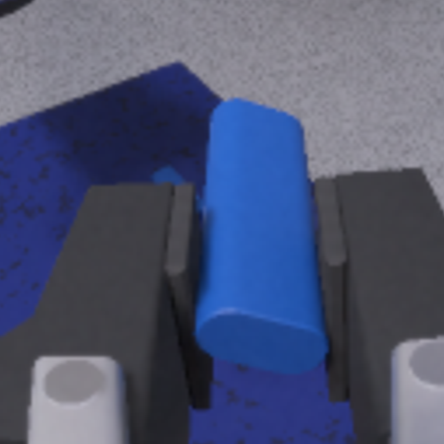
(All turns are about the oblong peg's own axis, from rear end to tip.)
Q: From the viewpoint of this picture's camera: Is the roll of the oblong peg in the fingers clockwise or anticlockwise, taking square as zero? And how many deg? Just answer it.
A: clockwise, 24°

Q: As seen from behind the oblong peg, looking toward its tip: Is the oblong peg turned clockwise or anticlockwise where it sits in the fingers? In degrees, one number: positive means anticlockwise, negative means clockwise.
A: -24

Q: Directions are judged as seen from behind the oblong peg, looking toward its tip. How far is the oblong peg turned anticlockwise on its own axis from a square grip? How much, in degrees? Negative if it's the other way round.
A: -24
